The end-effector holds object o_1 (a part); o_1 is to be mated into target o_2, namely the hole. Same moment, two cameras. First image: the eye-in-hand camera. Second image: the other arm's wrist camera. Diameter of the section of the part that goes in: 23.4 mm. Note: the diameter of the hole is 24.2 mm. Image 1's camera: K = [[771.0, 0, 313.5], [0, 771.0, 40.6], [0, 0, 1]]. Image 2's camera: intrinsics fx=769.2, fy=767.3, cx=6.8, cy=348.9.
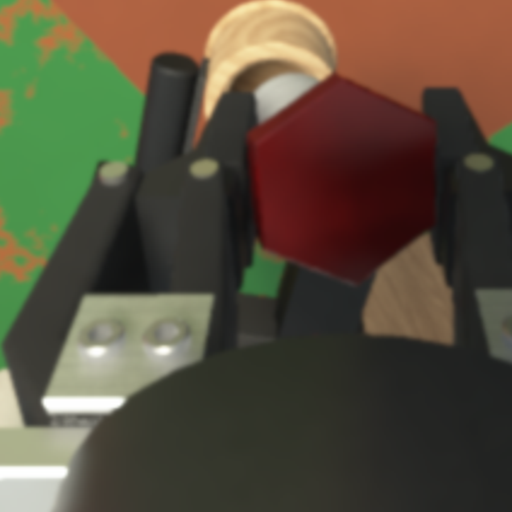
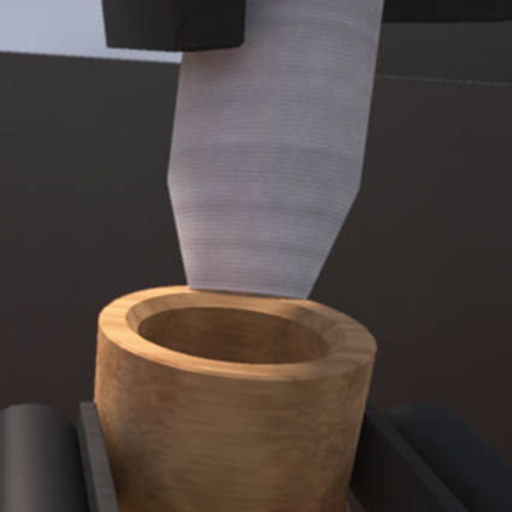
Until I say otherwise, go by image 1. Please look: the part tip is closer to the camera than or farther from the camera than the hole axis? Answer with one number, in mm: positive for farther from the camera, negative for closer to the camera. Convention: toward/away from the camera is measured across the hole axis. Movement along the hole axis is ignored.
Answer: -0.7

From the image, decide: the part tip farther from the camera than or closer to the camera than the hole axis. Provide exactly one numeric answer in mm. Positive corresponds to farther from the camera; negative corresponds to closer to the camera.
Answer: -0.7

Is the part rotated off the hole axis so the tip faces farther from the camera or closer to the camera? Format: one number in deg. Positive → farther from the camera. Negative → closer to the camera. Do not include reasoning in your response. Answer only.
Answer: 16

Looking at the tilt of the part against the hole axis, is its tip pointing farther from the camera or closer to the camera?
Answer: Farther

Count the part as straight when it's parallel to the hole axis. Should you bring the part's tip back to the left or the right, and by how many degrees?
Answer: The right, 10°
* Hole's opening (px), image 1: (273, 106)
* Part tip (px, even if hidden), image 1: (281, 110)
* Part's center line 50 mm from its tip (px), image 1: (334, 166)
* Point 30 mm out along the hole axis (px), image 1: (276, 173)
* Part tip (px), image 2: (246, 294)
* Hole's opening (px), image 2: (232, 323)
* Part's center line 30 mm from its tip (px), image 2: (275, 60)
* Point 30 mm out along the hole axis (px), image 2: (262, 79)
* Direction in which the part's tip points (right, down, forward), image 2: [-0.10, 0.99, 0.06]
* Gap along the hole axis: 3.6 mm
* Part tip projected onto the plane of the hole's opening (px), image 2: (243, 320)
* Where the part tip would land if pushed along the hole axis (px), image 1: (281, 103)
